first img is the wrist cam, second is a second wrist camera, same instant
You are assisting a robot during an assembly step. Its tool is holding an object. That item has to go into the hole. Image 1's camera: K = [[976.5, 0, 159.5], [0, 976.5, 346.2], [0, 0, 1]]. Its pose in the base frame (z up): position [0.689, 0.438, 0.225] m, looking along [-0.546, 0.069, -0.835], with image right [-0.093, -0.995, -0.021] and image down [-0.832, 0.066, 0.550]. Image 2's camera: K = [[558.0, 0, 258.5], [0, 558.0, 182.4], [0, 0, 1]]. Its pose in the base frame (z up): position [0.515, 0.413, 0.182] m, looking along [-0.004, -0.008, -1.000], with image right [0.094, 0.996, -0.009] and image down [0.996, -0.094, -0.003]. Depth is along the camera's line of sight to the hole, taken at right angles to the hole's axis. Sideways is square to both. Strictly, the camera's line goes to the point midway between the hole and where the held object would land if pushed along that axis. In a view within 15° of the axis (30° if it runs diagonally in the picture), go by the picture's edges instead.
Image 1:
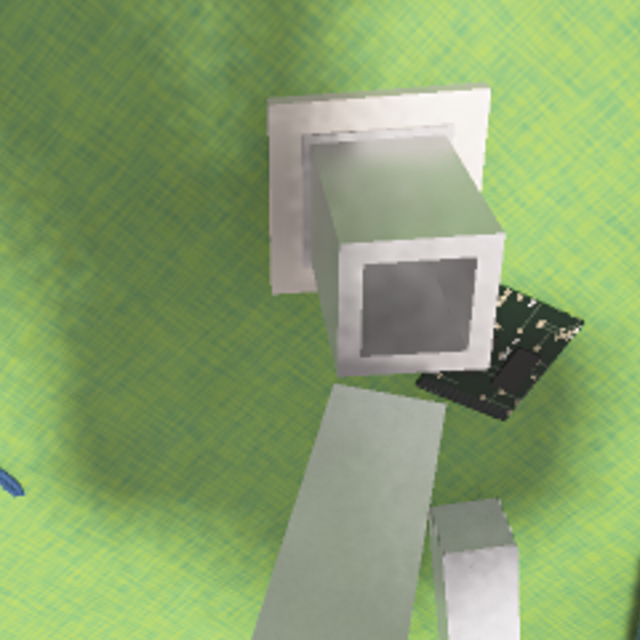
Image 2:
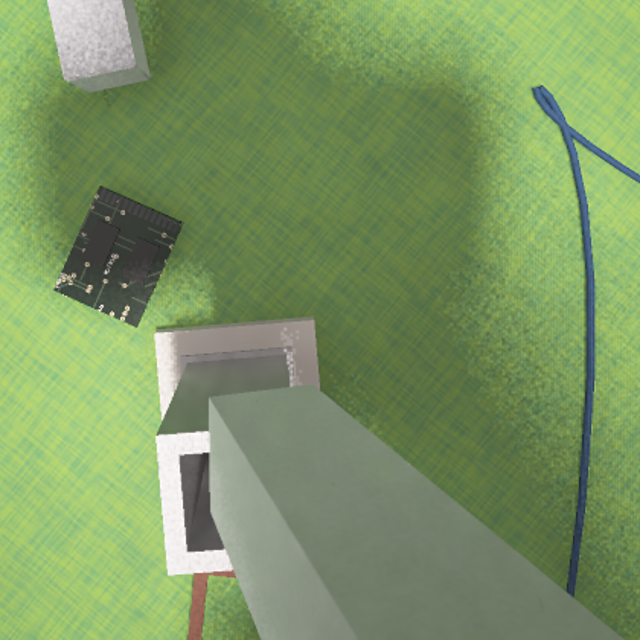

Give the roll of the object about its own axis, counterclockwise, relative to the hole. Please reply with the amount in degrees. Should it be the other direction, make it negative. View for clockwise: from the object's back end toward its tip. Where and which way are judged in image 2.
-4
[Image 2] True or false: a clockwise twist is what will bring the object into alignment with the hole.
False
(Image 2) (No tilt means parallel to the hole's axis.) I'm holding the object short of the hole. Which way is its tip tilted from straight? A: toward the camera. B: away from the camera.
B
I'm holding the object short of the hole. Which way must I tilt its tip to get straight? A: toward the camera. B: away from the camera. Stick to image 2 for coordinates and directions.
A
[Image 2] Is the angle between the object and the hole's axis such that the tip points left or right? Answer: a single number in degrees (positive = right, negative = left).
-18
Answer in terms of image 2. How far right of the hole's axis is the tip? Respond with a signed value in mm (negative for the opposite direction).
5.6
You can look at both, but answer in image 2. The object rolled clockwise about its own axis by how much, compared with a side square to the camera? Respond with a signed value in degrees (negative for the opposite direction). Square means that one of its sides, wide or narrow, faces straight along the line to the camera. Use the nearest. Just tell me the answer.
34
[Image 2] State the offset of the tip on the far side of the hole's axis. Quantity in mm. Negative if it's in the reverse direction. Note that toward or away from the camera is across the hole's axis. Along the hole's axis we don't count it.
-20.1
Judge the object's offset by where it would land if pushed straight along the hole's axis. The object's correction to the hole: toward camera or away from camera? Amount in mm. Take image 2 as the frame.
Away from camera, 20.1 mm.
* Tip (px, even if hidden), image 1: (383, 434)
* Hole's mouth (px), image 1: (417, 308)
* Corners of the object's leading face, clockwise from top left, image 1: (338, 385), (442, 404), (427, 481), (329, 461)
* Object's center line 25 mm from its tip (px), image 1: (362, 520)
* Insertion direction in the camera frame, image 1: [0.02, -0.55, 0.83]
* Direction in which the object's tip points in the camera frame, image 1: [0.32, -0.54, 0.78]
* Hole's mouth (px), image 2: (231, 499)
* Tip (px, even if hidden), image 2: (261, 444)
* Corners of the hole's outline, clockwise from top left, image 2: (178, 454), (276, 446), (284, 544), (186, 552)
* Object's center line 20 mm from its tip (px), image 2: (299, 496)
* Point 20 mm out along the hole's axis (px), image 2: (225, 560)
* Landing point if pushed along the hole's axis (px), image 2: (262, 411)
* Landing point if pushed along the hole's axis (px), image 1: (370, 388)
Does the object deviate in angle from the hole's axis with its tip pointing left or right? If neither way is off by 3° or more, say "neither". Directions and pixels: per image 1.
Right
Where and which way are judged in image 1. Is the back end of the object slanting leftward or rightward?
It slants leftward.
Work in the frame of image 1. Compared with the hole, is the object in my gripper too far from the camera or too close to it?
It's too far from the camera.
